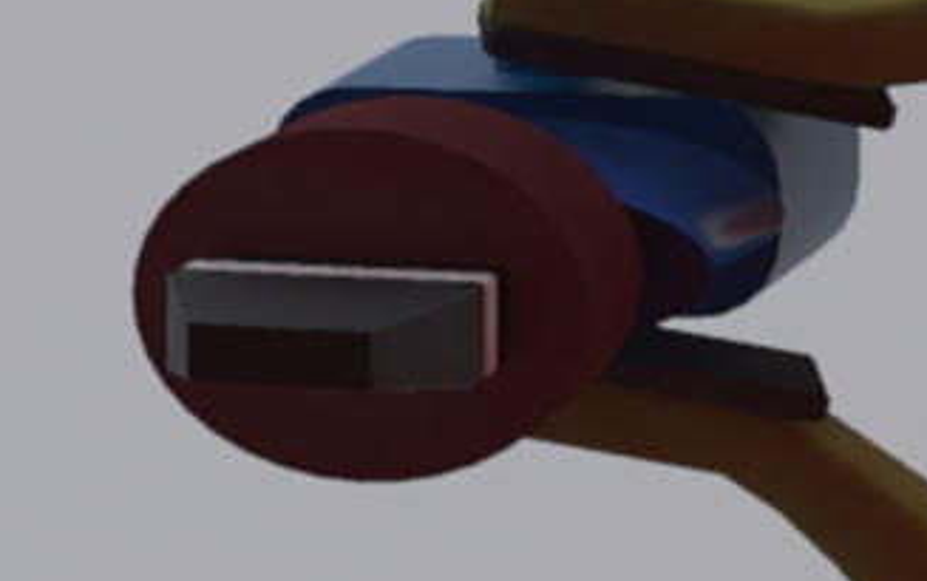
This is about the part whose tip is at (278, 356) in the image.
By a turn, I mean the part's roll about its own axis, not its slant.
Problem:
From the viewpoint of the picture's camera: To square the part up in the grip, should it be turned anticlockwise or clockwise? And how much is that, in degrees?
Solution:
Clockwise, 13 degrees
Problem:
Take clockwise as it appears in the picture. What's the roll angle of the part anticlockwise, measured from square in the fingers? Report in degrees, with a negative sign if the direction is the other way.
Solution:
13
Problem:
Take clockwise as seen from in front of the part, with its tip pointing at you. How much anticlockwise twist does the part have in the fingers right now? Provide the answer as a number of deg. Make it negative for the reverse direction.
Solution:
13
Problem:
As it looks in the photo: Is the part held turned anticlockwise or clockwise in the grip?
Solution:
Anticlockwise
